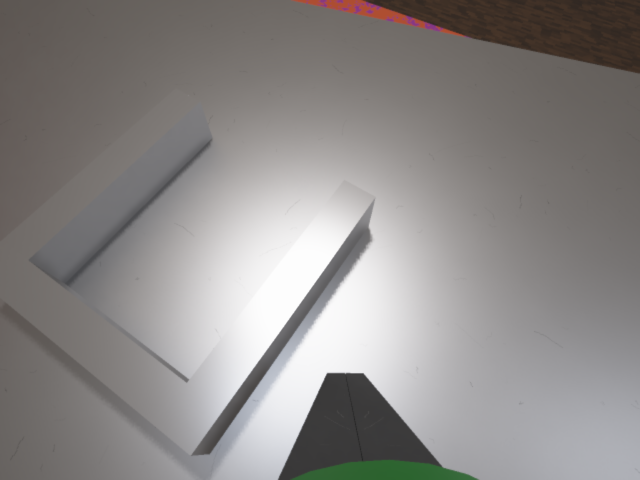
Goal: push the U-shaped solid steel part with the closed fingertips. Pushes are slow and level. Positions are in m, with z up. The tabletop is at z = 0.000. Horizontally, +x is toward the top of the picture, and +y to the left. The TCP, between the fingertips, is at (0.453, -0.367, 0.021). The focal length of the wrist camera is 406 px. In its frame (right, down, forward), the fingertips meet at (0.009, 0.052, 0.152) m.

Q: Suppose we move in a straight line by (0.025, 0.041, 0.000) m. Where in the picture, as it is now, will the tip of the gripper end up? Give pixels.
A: (239, 313)

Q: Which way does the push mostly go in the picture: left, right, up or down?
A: left

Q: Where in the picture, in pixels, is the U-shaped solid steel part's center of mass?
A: (169, 269)

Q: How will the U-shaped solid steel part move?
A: It slides along with almost no turn.
